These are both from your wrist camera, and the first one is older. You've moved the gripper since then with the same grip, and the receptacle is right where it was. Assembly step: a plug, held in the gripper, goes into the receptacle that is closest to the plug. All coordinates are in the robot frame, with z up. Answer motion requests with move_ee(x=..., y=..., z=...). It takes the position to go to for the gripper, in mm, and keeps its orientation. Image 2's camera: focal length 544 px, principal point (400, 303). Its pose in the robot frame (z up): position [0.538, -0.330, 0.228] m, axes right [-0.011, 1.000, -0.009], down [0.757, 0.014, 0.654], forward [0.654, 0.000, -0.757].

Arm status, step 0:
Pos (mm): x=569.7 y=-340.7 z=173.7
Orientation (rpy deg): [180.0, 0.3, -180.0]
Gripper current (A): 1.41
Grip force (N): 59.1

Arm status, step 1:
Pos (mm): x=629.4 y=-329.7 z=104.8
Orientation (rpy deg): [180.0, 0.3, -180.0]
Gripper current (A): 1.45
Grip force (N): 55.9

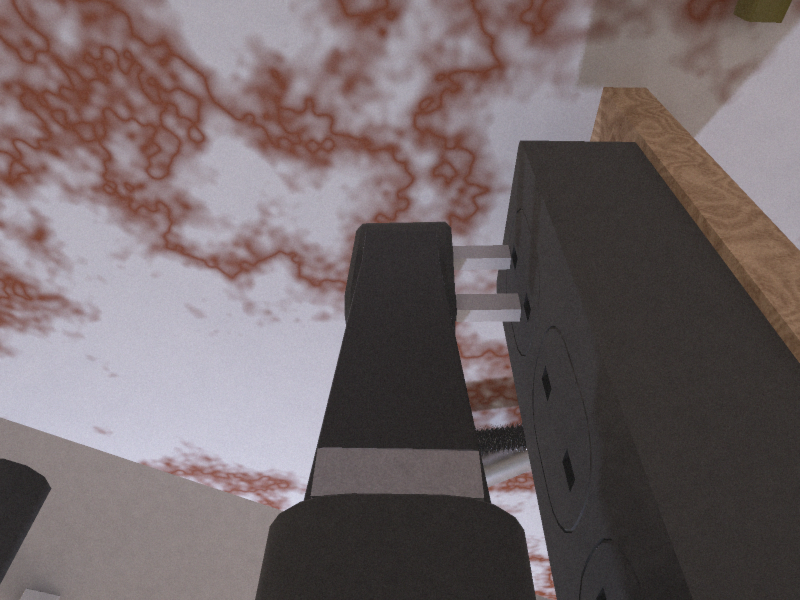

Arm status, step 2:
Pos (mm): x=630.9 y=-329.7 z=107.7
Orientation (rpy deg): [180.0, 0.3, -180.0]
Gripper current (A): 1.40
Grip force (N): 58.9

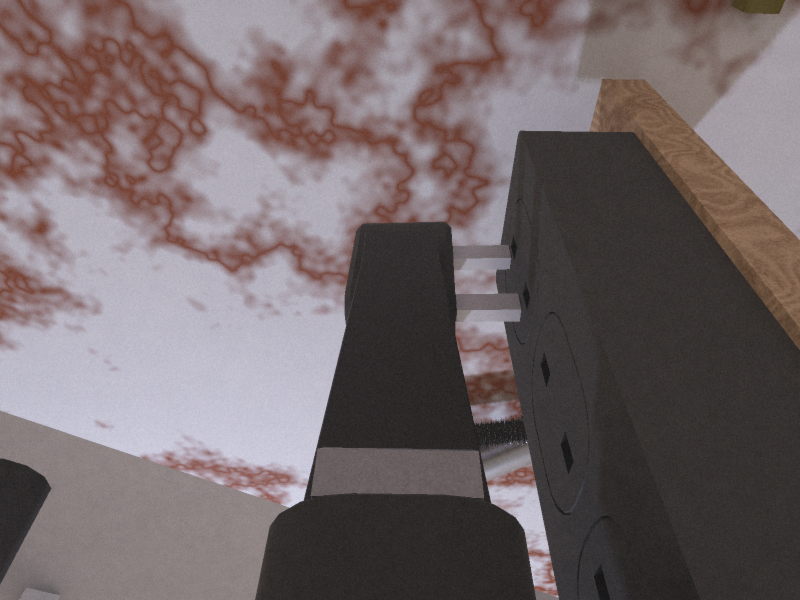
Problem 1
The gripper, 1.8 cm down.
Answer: move_ee(x=630.9, y=-329.7, z=89.7)
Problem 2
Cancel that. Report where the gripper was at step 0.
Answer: x=569.7 y=-340.7 z=173.7
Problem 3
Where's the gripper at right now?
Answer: x=630.9 y=-329.7 z=107.7
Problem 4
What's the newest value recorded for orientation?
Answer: [180.0, 0.3, -180.0]
